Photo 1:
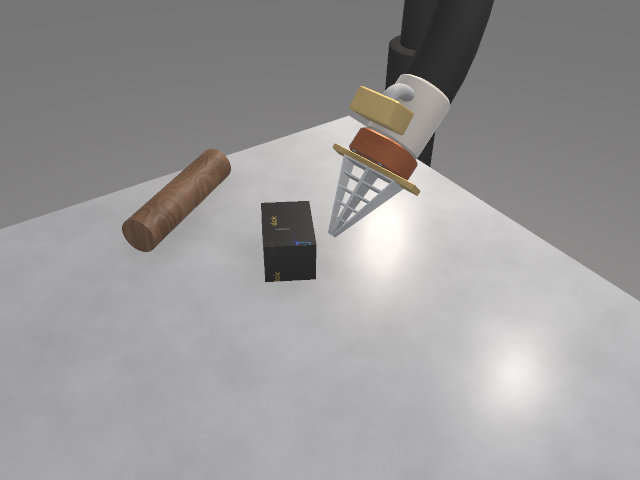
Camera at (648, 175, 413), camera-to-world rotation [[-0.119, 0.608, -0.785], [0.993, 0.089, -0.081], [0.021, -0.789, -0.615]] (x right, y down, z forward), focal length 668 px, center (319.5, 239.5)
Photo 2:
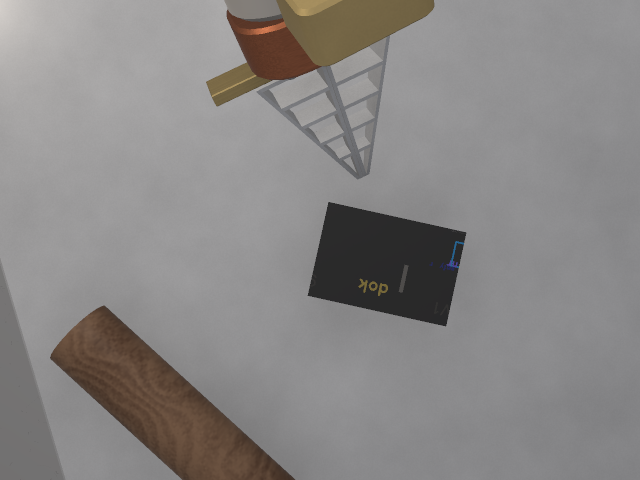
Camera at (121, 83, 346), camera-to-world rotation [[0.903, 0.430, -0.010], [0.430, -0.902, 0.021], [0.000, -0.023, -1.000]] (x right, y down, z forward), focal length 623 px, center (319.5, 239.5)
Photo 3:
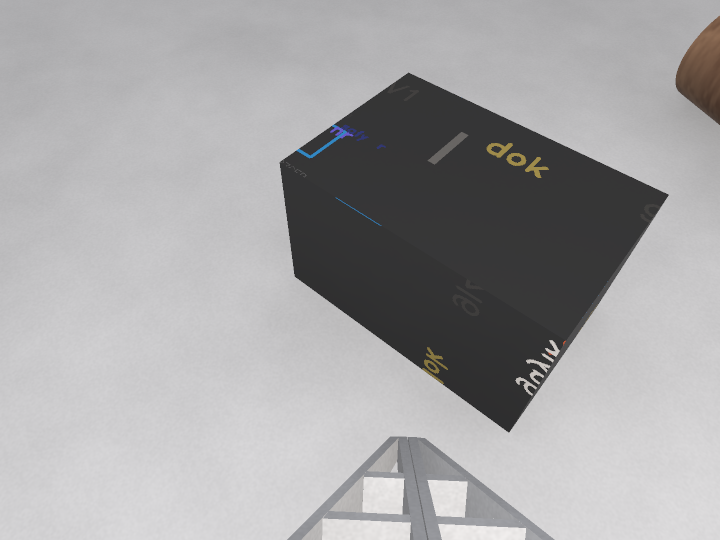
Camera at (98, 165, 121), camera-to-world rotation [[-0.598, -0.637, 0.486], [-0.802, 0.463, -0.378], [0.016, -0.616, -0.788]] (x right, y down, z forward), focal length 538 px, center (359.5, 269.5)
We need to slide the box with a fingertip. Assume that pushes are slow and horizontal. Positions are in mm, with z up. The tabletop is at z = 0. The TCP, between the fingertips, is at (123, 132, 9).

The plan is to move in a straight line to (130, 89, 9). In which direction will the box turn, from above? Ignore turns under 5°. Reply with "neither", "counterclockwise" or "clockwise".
counterclockwise

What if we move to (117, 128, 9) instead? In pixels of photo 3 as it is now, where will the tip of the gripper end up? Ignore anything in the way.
(442, 457)

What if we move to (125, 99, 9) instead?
(510, 357)
